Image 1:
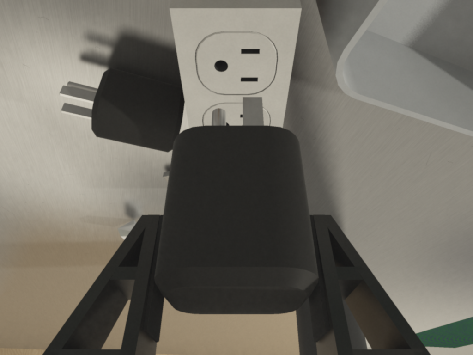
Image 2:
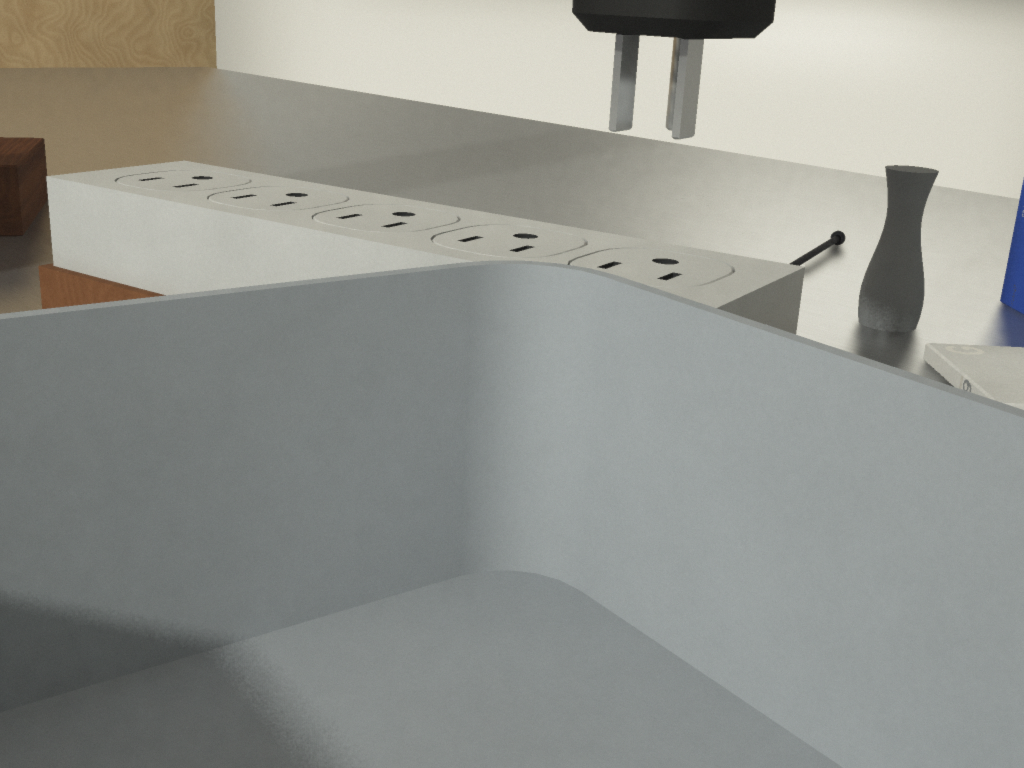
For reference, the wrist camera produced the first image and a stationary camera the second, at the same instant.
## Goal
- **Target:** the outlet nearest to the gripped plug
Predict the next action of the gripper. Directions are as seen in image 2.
It's lined up and straight, so slide it straight in.
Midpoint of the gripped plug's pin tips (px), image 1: (236, 112)
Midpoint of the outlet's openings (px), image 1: (236, 66)
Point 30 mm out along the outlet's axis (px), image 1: (236, 122)
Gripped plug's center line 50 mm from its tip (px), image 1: (236, 250)
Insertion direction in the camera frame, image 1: [0.00, -0.82, 0.58]
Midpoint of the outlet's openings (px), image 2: (651, 266)
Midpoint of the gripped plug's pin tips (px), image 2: (663, 132)
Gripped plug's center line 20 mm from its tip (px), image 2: (674, 19)
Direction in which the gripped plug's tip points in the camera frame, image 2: [-0.05, 0.95, 0.32]
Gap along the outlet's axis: 25.2 mm
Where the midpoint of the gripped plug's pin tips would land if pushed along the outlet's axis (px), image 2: (651, 266)
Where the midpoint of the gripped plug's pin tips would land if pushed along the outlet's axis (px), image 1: (236, 66)
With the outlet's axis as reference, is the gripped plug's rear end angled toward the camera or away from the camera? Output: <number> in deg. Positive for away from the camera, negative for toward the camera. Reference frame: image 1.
0
